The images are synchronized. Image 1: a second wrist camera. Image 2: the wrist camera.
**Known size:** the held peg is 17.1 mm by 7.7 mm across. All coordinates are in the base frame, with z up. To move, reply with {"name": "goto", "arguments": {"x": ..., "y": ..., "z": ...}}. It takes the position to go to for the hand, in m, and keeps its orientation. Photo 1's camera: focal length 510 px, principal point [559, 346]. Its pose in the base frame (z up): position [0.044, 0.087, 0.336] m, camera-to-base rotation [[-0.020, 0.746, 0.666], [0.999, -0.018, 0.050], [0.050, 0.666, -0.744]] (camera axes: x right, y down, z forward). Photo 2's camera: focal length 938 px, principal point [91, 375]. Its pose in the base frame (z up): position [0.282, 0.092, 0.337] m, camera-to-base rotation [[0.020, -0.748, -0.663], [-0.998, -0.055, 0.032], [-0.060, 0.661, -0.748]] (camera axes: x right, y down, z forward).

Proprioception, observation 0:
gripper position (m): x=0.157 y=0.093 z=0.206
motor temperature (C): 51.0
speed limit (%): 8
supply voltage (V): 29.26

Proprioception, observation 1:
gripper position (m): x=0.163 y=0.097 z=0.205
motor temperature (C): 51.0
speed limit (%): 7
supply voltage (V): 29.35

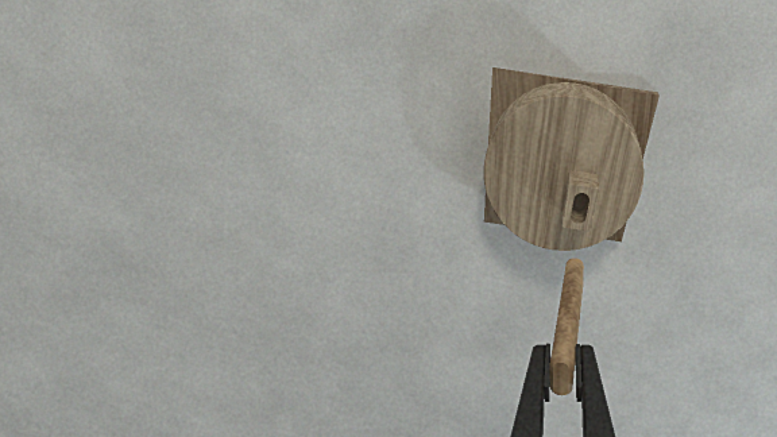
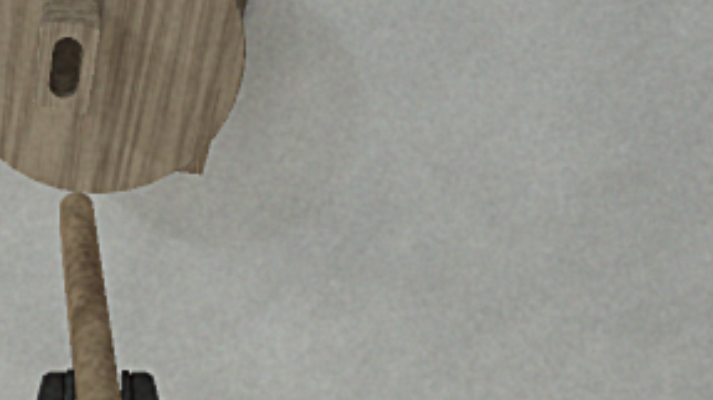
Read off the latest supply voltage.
29.35 V

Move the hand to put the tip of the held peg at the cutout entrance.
{"name": "goto", "arguments": {"x": 0.168, "y": 0.105, "z": 0.134}}
